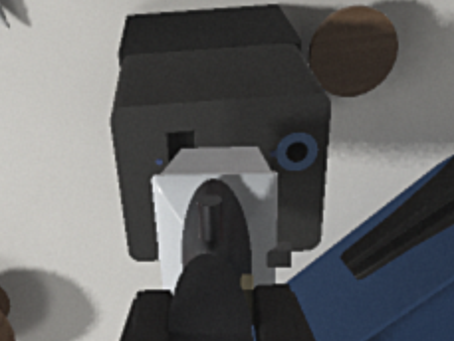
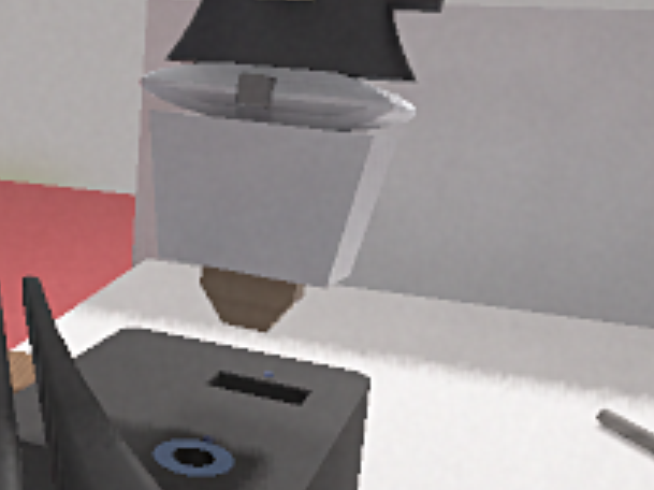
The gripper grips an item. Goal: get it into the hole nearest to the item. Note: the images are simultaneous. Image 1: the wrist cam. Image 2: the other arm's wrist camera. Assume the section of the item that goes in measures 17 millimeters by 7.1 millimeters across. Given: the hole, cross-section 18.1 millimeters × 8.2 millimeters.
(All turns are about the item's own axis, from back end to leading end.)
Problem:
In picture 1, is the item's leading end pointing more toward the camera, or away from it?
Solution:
away
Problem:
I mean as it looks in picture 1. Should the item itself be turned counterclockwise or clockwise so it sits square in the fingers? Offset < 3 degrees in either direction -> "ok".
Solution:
ok
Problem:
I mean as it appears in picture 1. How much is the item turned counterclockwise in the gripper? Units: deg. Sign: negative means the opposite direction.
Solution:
0
